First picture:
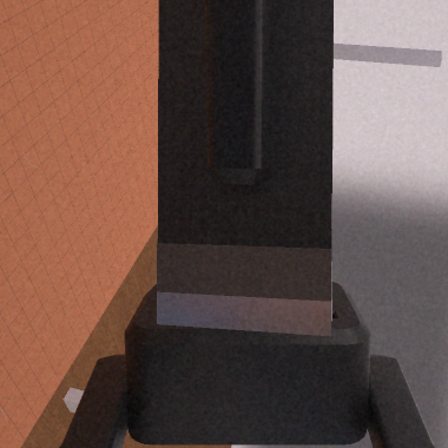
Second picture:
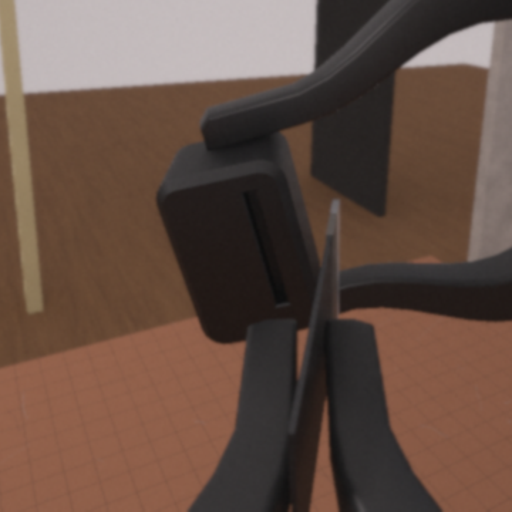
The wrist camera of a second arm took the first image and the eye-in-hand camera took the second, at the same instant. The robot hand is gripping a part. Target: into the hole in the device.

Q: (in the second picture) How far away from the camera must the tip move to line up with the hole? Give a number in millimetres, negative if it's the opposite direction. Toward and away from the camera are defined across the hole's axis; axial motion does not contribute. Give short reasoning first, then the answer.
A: The second picture: tip at [336, 257], hole at [266, 250]
The first picture: tip at [241, 328], hole at [256, 314]
Let g be the gap along the axis, d the offset away from the second picture's camera, and s the offset to the right in the second picture
s ≈ 11.5 mm
In the second picture it looks 0.0 mm out along the axis: 0.54 g + 0.84 d - 0.09 s = 0.0
In the first picture it looks -1.7 mm out along the axis: 0.92 g + 0.09 d - 0.38 s = -1.7
Solving: g = 3.0 mm, d = -0.7 mm
Answer: 0.7
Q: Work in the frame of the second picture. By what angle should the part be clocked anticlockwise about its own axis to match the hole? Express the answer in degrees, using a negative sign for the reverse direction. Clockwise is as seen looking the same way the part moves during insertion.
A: 12
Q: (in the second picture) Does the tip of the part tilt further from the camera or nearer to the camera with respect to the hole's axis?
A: nearer
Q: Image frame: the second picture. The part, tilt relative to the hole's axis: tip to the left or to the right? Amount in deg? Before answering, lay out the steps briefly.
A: Tip at [336, 257]
30 mm back along its center line: [311, 405]
If it were straight, that would be at [349, 402]
The difference has a component of 37.1 px to the left
At about 8.62 px/mm, that's 37.1 / 8.62 = 4.3 mm
Its back end leans asin(4.3 / 30) = 8° that way, so its tip points to the right
Answer: right, 8°
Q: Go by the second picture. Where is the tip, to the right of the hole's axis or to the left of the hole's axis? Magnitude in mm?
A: right, 11.5 mm
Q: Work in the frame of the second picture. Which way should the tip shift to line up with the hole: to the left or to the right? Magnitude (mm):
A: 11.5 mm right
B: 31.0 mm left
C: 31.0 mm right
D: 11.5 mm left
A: D
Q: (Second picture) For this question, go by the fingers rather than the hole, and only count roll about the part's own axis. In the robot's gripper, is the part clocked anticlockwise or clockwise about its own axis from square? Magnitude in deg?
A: 0°
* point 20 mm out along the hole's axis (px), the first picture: [257, 175]
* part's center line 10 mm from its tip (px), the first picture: [241, 245]
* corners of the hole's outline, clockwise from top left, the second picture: [242, 193], [255, 191], [288, 303], [276, 306]
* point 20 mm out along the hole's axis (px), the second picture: [257, 330]
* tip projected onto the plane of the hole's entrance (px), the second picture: [335, 247]
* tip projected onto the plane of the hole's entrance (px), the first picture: [241, 352]
